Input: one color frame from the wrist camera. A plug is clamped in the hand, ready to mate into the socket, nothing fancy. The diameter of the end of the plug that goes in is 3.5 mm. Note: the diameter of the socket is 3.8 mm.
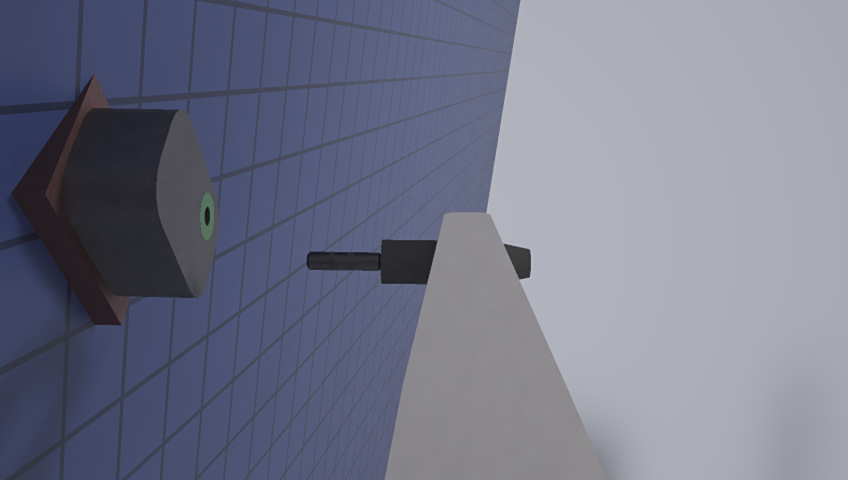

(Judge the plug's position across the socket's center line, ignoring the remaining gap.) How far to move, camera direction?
3.6 mm away from the camera.

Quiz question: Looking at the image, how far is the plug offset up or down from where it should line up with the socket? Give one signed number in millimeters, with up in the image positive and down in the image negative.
-8.0 mm

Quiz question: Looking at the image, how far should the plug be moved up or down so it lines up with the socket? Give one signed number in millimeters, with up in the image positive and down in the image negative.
+8.0 mm

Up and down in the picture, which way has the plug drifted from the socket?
Down

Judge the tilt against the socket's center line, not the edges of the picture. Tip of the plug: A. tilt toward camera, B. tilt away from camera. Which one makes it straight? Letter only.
B

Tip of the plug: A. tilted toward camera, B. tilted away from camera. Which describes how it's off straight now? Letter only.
A

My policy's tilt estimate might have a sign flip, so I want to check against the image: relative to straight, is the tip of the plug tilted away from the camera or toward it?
The tip is tilted toward the camera.
